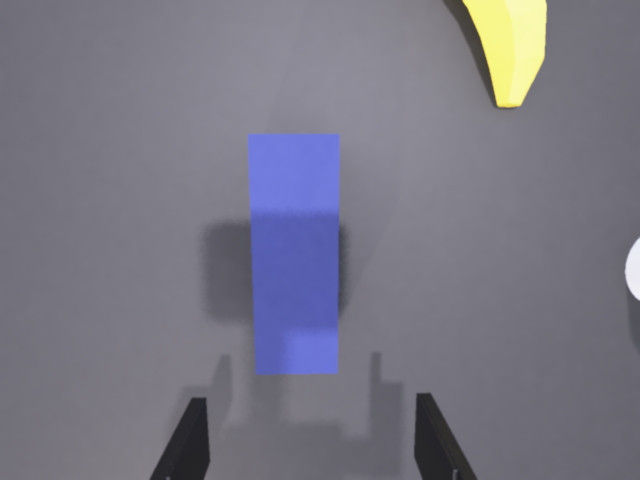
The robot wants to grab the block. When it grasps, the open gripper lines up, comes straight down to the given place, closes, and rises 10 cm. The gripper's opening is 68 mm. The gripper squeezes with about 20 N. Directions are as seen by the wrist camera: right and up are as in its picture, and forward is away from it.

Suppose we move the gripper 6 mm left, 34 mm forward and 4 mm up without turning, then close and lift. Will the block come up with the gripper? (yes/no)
no
